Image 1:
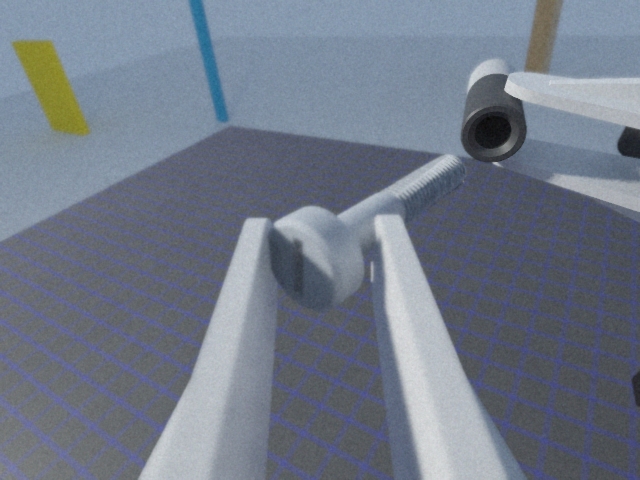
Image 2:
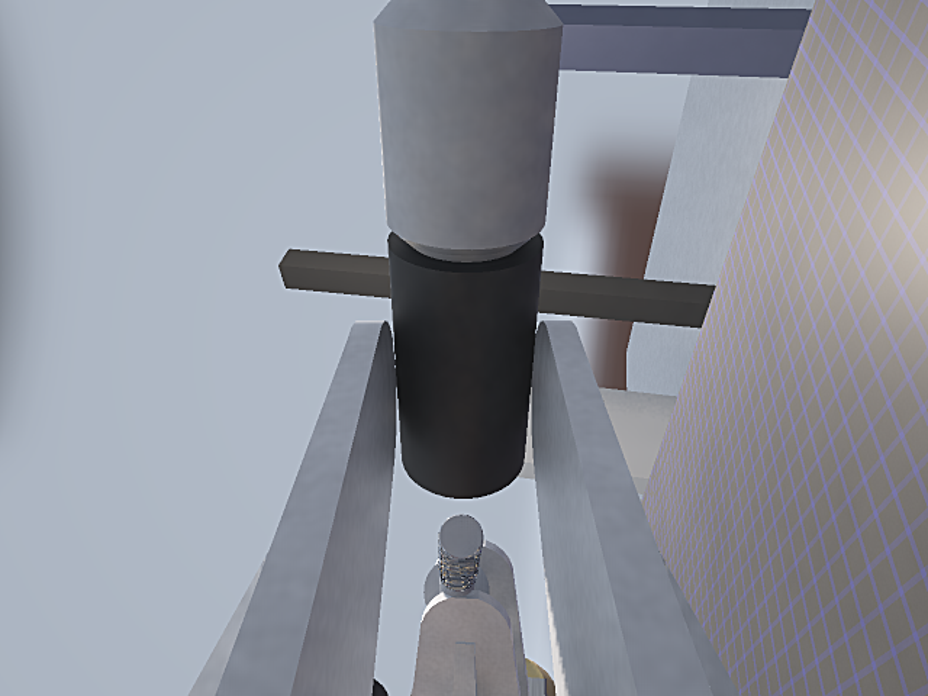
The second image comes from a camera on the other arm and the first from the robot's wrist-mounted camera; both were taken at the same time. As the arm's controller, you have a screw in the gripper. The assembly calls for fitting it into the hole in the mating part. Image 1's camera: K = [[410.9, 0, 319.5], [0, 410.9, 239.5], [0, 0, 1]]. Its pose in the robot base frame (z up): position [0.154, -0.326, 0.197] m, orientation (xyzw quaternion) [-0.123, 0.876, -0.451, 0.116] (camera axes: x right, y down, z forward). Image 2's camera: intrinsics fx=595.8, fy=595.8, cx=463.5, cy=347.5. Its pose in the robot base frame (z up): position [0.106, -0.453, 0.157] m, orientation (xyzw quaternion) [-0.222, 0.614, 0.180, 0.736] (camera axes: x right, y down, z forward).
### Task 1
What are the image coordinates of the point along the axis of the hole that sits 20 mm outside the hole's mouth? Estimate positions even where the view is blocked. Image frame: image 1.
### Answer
[492, 179]

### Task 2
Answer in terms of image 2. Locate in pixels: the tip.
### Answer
[461, 535]

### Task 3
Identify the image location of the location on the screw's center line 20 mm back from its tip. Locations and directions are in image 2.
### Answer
[458, 573]

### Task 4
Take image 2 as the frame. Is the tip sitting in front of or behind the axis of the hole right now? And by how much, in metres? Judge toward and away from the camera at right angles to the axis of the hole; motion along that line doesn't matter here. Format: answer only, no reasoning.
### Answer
0.007 m behind

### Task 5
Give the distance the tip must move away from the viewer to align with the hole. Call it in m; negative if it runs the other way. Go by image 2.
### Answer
-0.007

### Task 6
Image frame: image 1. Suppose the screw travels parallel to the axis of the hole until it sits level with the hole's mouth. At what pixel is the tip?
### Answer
[458, 127]

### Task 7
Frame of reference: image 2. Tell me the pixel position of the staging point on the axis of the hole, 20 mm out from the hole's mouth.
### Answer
[461, 579]

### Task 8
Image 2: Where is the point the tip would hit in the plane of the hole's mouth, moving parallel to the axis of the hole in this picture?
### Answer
[462, 411]

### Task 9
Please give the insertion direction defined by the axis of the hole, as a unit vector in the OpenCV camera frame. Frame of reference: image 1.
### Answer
[0.32, -0.56, 0.76]

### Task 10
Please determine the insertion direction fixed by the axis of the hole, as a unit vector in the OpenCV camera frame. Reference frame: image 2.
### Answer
[0.01, -0.84, -0.55]

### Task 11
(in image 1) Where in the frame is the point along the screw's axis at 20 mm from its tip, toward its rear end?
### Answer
[381, 215]

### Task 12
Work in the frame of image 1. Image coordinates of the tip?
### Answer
[449, 171]

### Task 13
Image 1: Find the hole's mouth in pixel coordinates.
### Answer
[492, 134]

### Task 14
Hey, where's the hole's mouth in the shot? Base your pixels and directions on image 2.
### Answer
[463, 455]

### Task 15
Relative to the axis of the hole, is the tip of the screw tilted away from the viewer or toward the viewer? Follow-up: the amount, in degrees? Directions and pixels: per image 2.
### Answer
23 deg toward

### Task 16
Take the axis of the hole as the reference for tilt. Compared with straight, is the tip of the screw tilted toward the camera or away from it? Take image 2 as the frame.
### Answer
The tip is tilted 23° toward the camera.

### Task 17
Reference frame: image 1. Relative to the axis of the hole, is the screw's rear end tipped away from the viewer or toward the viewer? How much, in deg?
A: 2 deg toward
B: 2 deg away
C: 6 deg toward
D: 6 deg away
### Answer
C
